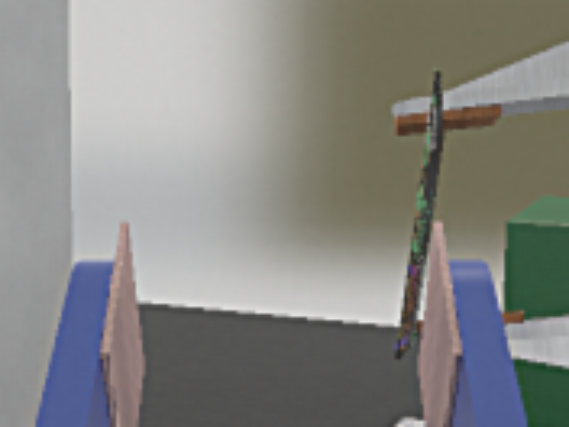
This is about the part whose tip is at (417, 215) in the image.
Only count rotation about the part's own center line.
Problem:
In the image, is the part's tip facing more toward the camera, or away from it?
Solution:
toward
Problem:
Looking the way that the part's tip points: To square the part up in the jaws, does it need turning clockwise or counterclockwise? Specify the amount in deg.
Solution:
clockwise, 14°
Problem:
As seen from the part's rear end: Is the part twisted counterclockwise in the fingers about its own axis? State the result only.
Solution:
yes
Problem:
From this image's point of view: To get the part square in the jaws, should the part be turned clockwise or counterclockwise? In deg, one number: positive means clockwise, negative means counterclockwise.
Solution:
-14
